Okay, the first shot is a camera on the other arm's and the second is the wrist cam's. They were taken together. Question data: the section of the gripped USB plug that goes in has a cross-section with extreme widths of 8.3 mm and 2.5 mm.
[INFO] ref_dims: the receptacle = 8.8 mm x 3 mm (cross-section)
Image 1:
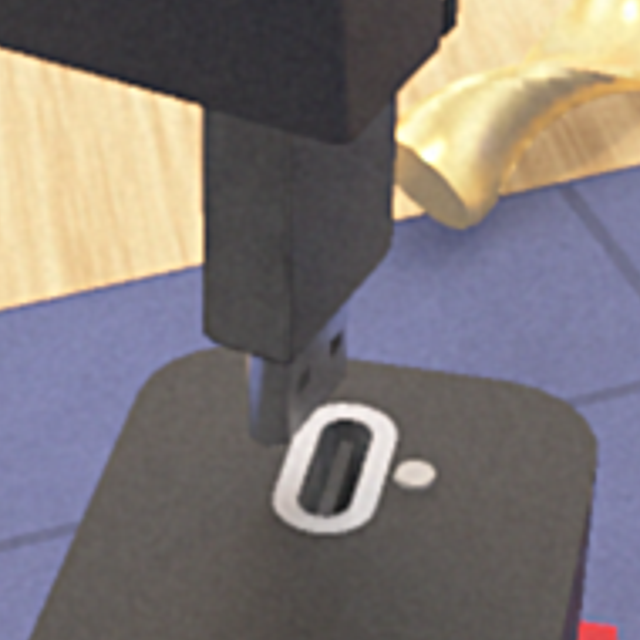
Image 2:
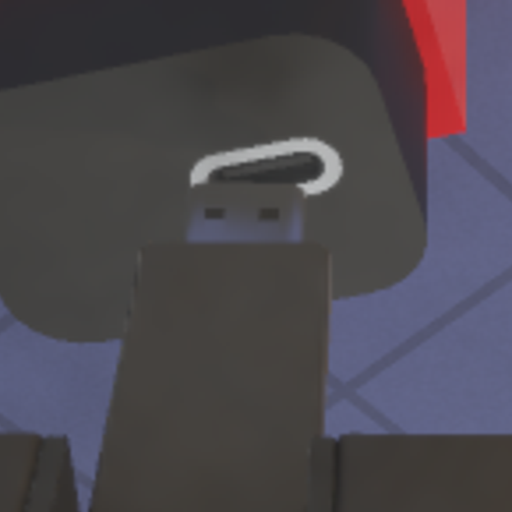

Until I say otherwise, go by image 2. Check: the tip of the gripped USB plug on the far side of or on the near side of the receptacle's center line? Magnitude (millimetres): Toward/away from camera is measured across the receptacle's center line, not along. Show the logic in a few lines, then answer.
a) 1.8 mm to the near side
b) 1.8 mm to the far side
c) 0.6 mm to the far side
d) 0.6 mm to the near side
Image 2: tip at (246, 193), receptacle at (266, 173)
Image 1: tip at (297, 405), receptacle at (335, 467)
Let g be the gap along the axis, d the offset away from image 2's camera, and s the offset to the right in image 2
s ≈ -1.2 mm
In image 2 it looks 1.5 mm out along the axis: 0.68 g + 0.73 d + 0.01 s = 1.5
In image 1 it looks 3.2 mm out along the axis: 0.79 g - 0.33 d + 0.52 s = 3.2
Solving: g = 4.1 mm, d = -1.8 mm
Answer: a
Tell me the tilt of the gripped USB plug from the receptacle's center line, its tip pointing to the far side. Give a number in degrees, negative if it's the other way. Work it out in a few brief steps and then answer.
If it were straight, the gripped USB plug would be seen about 43° from end-on
It's seen about 43° from end-on
Its back end leans 43 - 43 = 0°
Answer: 0
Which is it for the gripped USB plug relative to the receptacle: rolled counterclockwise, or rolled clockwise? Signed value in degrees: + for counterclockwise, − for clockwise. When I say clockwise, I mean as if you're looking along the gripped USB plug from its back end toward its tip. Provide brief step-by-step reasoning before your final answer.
Across its tip, its midline runs from (187, 193) to (306, 194)
Matched to the receptacle, that would run from (190, 204) to (303, 182)
So it's rolled about 15° clockwise
Answer: -15
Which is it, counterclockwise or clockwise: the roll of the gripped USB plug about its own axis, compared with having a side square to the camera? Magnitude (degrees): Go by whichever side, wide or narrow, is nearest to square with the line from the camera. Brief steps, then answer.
Across its tip, its midline runs from (187, 193) to (306, 194)
Square to the camera, that would run from (187, 187) to (305, 200)
So it's rolled about 8° counterclockwise
Answer: Counterclockwise, 8°
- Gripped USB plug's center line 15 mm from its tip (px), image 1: (302, 161)
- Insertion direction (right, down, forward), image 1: [-0.07, 0.79, 0.62]
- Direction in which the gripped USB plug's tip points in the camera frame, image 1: [-0.07, 0.79, 0.62]
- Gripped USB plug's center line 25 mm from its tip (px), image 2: (208, 501)
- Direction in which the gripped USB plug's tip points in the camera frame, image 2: [-0.01, -0.55, 0.84]
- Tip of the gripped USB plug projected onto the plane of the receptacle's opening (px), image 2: (251, 154)
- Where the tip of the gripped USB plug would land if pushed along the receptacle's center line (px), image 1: (296, 466)
